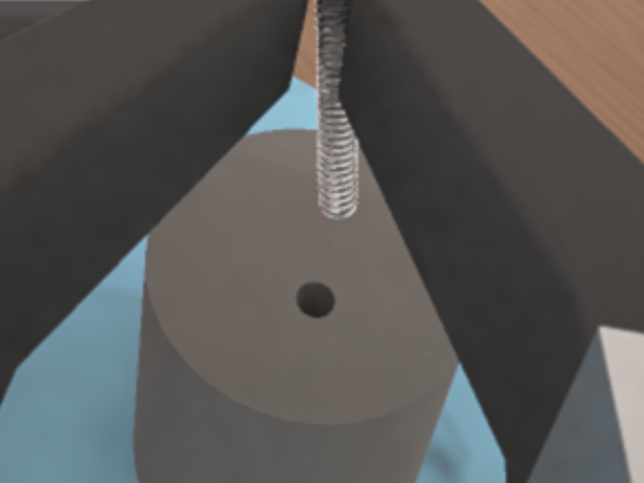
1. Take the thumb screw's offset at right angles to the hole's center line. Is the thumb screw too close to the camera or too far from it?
Too close
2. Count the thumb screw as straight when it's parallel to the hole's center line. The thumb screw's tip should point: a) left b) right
a
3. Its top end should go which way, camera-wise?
Toward the camera.
